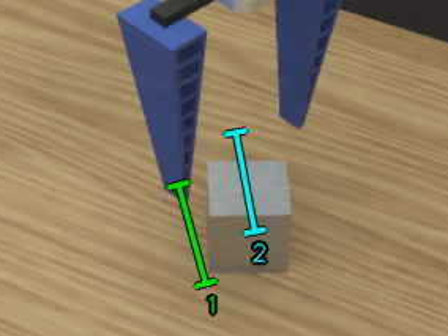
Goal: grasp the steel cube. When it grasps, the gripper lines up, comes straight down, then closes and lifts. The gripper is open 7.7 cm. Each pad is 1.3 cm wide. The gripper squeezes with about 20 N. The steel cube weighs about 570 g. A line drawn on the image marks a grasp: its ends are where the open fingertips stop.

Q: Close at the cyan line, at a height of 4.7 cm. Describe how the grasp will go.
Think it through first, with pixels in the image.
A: Open fingertips: [235, 132] and [254, 231]
Way in: clear.
Between the pads: nothing. They close 0.6 cm short of it.
Answer: The fingers miss it, and close on air.
